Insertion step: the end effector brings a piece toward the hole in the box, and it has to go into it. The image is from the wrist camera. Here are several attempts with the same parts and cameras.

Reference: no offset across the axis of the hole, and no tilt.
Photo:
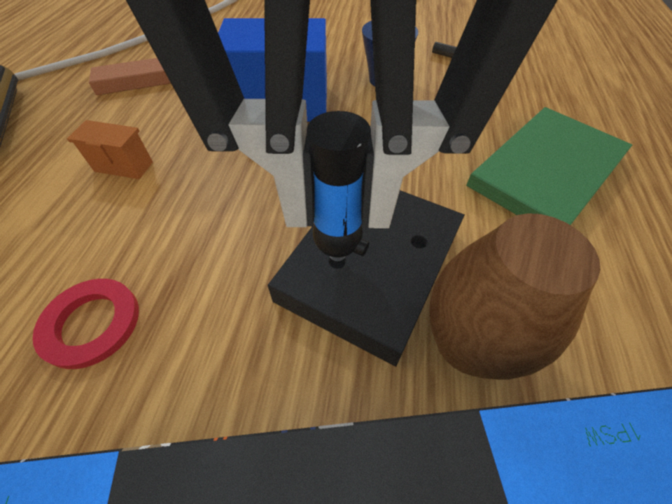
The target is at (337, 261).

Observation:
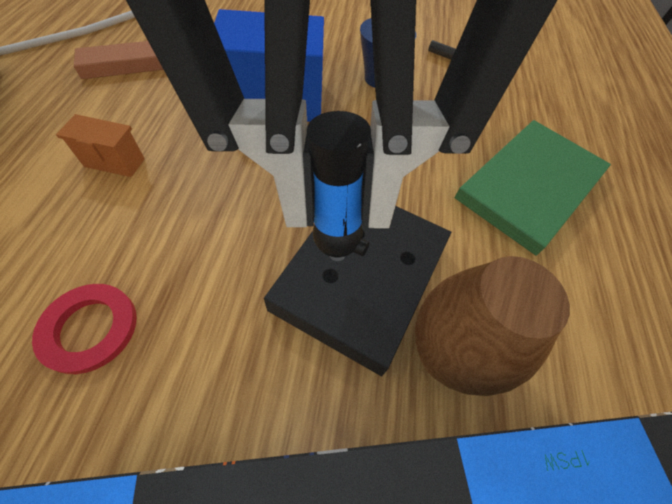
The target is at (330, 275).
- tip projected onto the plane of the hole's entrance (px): (335, 271)

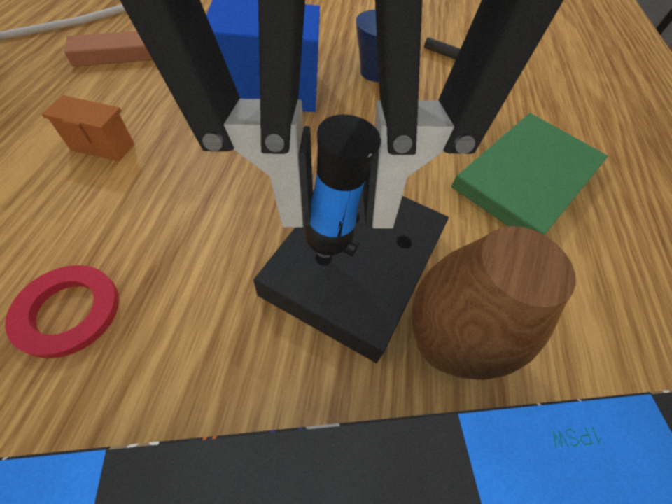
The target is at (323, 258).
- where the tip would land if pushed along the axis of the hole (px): (323, 258)

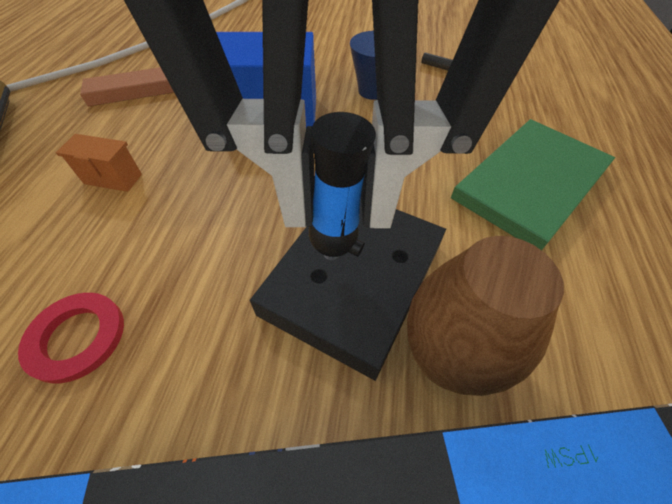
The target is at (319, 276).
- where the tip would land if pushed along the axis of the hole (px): (331, 267)

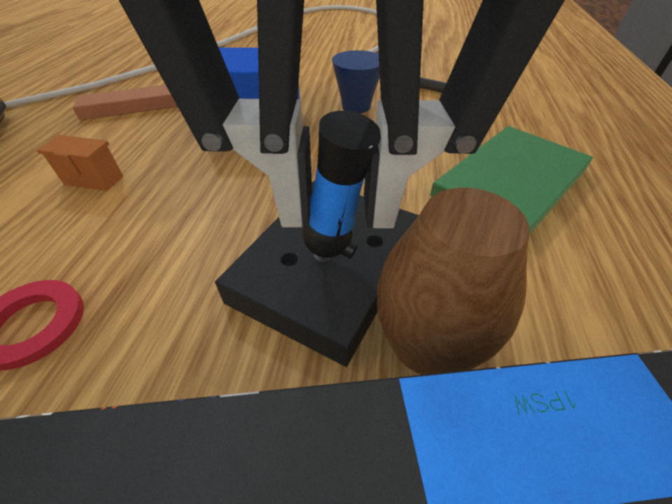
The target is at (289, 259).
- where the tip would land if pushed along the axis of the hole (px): (322, 258)
